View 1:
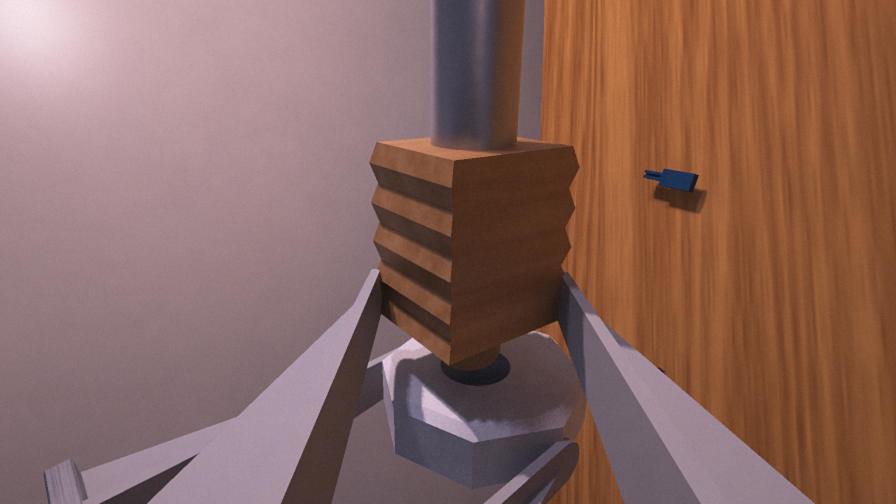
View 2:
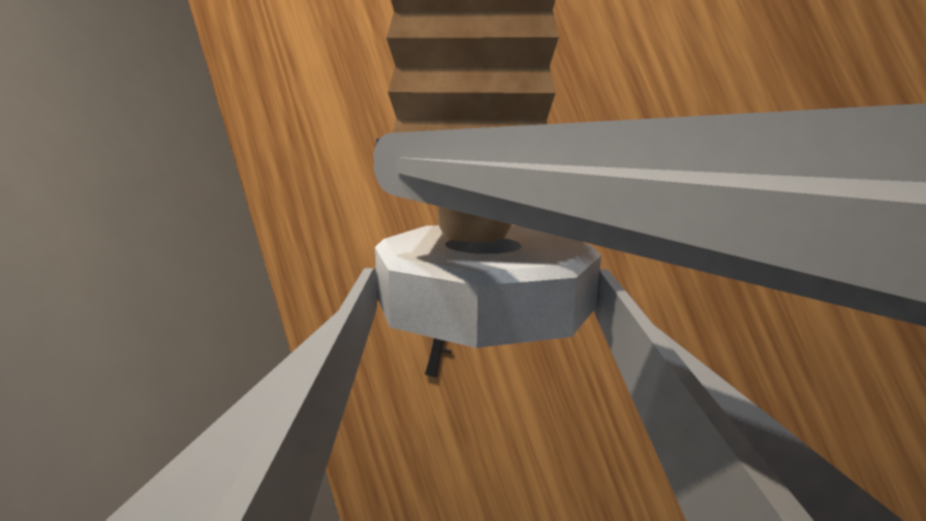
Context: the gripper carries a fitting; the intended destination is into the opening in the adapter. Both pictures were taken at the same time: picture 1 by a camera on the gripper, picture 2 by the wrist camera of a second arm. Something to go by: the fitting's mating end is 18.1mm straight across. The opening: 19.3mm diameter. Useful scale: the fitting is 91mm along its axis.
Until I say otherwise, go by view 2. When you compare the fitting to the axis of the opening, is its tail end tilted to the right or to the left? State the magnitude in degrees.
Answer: 0°
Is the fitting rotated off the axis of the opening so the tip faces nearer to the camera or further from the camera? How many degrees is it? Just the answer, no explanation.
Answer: 0°
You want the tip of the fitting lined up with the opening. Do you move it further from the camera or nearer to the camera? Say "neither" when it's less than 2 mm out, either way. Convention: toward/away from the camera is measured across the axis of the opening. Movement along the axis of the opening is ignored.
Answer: neither
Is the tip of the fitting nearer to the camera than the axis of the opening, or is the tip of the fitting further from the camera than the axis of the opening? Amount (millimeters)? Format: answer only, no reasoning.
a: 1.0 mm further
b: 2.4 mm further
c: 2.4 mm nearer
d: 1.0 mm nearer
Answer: d
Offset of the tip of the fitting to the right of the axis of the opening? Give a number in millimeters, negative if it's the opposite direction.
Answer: -2.3
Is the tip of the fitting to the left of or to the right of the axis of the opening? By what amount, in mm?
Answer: Left, 2.3 mm
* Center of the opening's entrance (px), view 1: (475, 364)
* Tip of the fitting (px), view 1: (467, 354)
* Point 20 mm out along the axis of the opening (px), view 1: (477, 299)
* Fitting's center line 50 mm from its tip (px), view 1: (472, 175)
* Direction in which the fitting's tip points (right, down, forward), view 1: [-0.01, 0.94, 0.35]
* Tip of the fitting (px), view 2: (474, 235)
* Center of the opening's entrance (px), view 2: (483, 244)
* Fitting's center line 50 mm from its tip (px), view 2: (478, 15)
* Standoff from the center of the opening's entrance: 2.5 mm
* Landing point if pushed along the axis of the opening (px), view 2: (474, 245)
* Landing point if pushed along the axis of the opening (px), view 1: (467, 362)
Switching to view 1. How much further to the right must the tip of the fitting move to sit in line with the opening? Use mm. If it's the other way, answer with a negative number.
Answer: 2.3
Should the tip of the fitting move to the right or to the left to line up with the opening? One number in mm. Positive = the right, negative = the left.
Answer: 2.3
